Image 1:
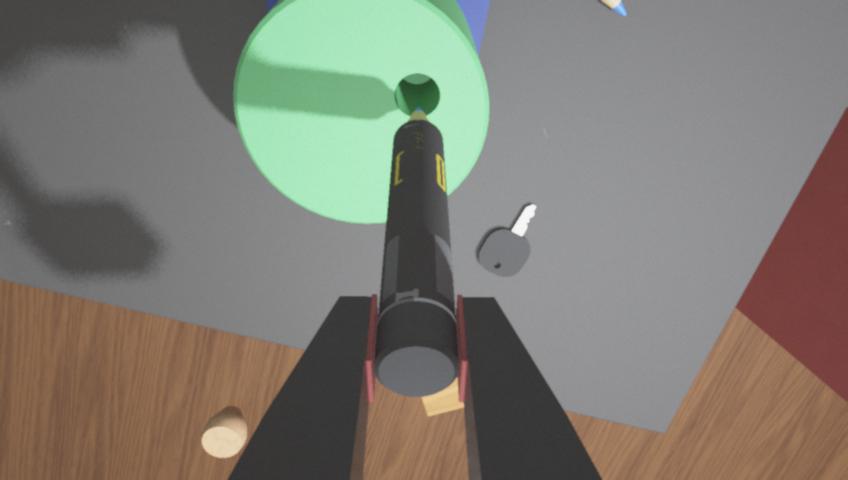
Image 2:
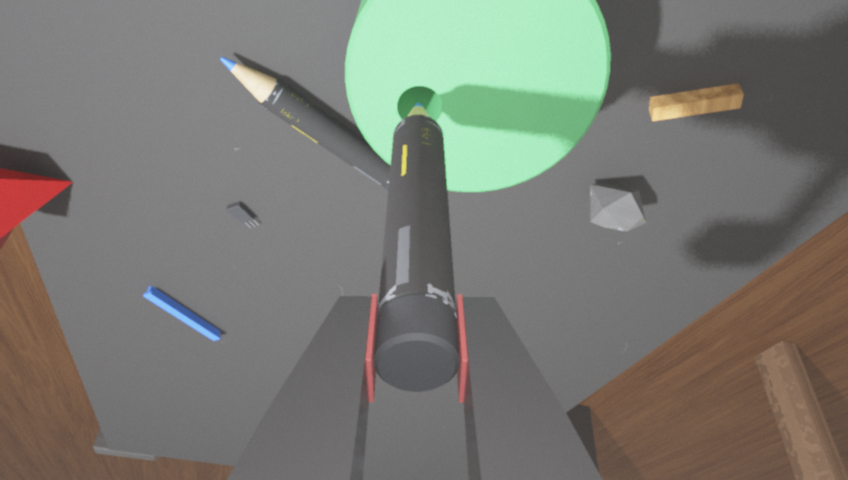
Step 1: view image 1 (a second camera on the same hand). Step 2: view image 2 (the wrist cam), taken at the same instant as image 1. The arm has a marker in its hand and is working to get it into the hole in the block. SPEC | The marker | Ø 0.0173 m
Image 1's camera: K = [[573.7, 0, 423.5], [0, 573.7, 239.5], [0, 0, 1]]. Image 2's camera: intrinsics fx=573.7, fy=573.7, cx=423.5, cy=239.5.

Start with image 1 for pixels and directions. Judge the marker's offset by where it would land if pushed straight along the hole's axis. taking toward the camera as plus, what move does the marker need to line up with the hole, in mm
+3 mm
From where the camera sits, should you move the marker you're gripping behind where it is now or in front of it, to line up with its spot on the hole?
In front
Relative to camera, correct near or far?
Near
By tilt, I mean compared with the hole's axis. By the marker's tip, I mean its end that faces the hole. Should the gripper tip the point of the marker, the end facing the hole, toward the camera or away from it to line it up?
Away from it
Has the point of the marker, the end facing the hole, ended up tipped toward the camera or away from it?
Toward the camera
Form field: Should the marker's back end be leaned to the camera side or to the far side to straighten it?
The back end should be leaned 2° to the camera side.
